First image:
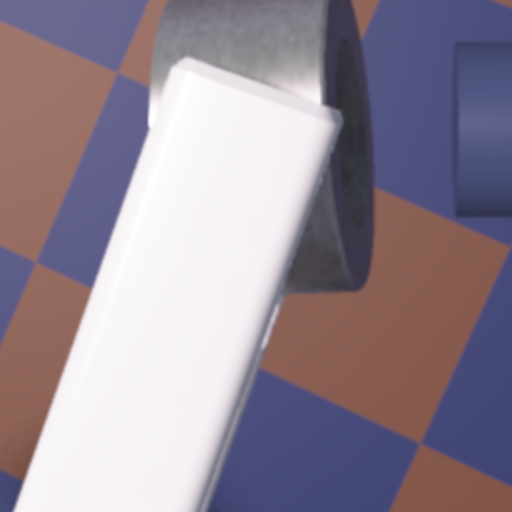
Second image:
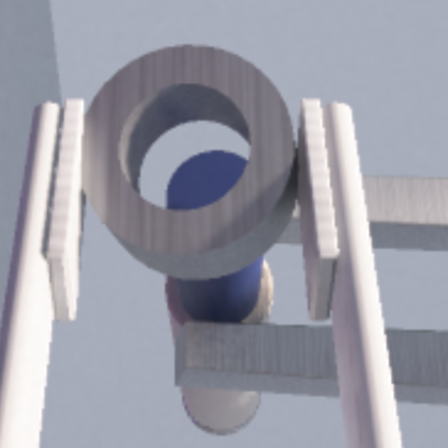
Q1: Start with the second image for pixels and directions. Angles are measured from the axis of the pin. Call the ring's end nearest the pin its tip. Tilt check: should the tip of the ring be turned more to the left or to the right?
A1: left

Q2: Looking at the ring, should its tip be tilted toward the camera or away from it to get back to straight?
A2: toward

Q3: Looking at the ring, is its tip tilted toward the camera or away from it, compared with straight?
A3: away

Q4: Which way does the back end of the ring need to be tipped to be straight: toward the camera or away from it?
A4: The back end needs to be tipped away from the camera.

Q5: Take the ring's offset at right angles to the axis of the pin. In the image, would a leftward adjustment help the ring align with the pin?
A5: No
